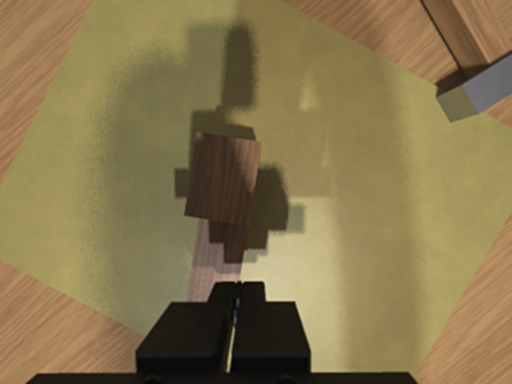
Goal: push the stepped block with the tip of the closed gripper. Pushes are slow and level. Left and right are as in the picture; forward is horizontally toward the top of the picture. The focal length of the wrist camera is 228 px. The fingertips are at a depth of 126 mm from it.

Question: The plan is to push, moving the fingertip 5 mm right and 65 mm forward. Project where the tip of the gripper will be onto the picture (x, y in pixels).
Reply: (249, 176)

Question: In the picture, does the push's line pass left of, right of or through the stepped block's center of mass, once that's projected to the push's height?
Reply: Right of it

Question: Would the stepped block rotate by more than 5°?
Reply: Yes

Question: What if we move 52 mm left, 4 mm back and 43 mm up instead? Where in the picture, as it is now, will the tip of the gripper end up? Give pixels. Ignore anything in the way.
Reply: (88, 362)

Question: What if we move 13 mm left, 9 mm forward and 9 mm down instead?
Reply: (219, 271)

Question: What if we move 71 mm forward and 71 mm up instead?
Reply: (215, 137)

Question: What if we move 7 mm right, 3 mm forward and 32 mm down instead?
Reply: (253, 267)
